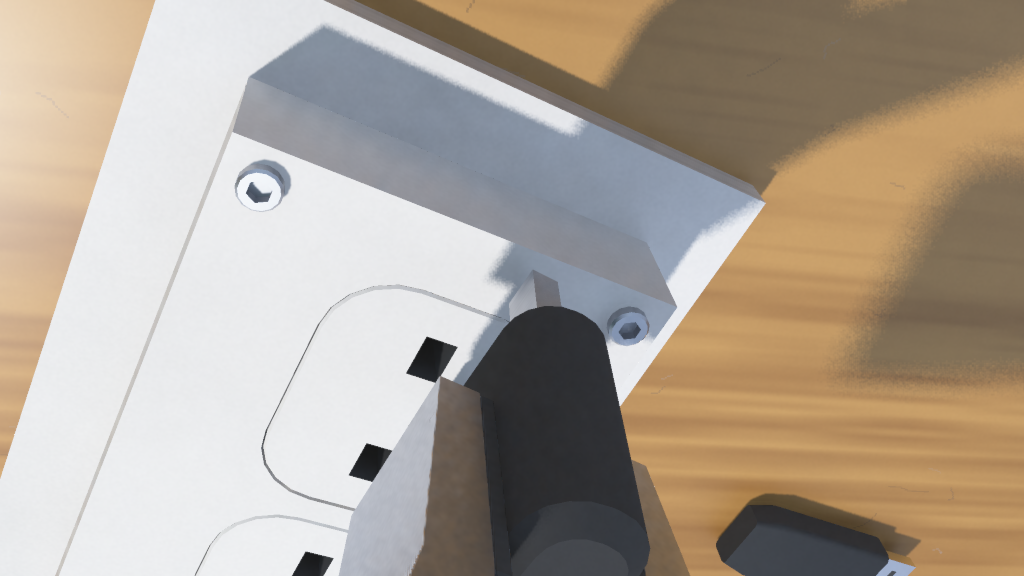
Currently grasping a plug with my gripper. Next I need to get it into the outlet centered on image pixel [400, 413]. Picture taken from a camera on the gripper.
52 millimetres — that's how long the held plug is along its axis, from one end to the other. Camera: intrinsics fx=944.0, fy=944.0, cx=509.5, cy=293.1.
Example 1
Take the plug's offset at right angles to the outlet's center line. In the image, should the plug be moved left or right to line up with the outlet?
Left

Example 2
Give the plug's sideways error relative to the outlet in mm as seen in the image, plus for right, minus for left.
+14.4 mm

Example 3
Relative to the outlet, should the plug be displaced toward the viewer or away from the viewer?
Away from the viewer

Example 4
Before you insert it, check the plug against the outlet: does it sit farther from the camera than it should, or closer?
Closer

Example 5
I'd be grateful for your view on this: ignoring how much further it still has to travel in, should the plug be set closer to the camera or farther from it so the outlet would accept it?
farther

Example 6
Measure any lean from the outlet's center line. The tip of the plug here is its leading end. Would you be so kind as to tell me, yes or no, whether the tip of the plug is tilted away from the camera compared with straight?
Yes

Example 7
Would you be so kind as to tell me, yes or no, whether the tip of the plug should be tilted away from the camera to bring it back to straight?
No

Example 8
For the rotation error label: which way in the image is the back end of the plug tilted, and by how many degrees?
Left, 5°

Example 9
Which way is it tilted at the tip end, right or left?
right

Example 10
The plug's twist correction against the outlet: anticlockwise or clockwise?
The twist correction is anticlockwise.
